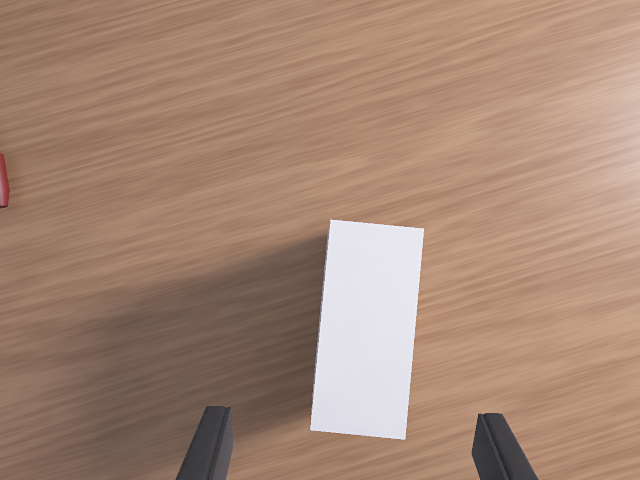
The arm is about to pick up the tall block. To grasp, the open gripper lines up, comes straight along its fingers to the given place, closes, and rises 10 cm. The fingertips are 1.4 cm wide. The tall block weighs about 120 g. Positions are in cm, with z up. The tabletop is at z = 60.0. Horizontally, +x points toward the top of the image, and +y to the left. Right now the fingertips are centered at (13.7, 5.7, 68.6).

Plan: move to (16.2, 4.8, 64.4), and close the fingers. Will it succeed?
Yes
